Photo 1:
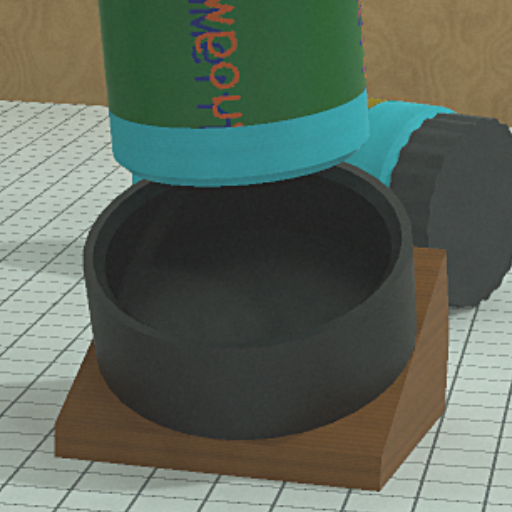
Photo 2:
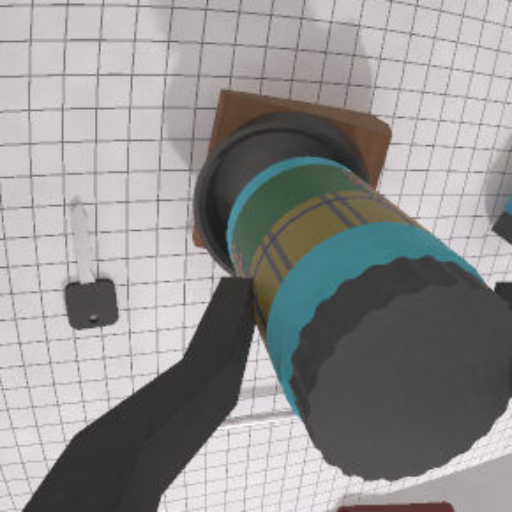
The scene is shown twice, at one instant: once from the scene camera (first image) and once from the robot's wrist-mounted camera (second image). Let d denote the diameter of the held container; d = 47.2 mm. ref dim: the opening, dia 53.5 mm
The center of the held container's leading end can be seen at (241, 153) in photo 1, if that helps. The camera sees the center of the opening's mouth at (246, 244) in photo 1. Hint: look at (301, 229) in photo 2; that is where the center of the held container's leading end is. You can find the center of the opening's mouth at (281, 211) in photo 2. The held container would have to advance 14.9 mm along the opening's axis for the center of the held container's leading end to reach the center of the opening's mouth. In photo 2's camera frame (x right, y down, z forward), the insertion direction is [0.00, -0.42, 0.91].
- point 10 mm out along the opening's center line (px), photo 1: (242, 200)
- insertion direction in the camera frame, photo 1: [0.11, 0.75, 0.65]

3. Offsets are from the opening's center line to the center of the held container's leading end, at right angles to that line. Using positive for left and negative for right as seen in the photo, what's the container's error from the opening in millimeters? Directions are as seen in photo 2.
-8 mm

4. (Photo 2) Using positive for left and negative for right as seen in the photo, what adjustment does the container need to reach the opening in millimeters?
+8 mm
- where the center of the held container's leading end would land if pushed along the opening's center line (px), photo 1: (247, 218)
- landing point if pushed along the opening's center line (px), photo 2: (305, 213)

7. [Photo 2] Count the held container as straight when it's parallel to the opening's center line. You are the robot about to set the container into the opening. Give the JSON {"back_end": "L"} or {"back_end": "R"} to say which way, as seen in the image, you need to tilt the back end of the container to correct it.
{"back_end": "L"}

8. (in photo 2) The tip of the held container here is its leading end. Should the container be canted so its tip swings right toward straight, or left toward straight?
Right
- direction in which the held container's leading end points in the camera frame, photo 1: [0.10, 0.93, 0.36]
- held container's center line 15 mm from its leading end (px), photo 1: (235, 73)
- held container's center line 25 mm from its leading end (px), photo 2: (325, 261)
